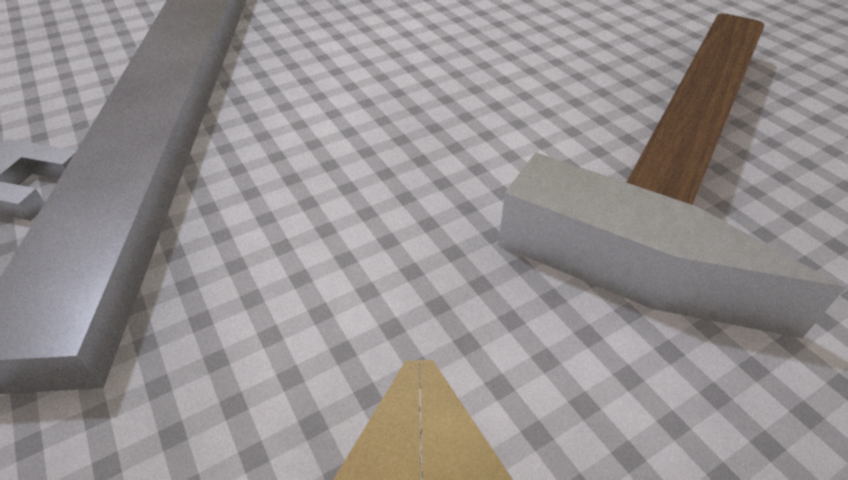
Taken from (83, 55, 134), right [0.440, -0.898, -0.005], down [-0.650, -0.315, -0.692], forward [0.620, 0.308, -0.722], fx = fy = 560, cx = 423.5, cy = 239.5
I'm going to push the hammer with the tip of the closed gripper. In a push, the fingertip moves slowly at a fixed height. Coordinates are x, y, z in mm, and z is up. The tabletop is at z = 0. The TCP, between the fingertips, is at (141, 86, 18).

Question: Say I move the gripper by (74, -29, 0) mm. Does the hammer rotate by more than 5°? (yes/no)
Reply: no
